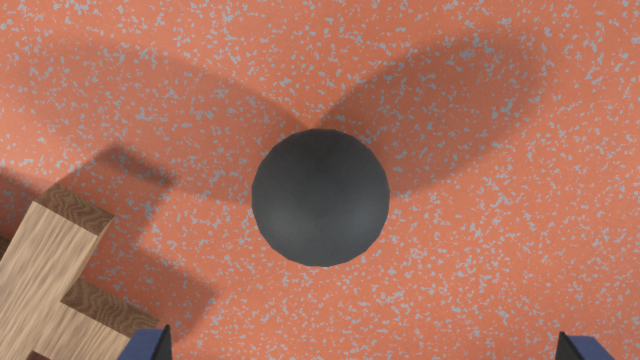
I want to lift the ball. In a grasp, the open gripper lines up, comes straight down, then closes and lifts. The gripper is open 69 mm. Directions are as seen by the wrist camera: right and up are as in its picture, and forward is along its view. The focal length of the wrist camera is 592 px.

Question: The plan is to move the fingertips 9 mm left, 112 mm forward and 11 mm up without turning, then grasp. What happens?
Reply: It's held firmly, and lifts cleanly.

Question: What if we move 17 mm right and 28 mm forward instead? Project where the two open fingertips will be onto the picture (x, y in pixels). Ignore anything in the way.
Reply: [278, 311] and [581, 316]

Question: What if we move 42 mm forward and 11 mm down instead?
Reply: [214, 341] and [488, 346]

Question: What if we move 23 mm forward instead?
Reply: [198, 315] and [513, 321]
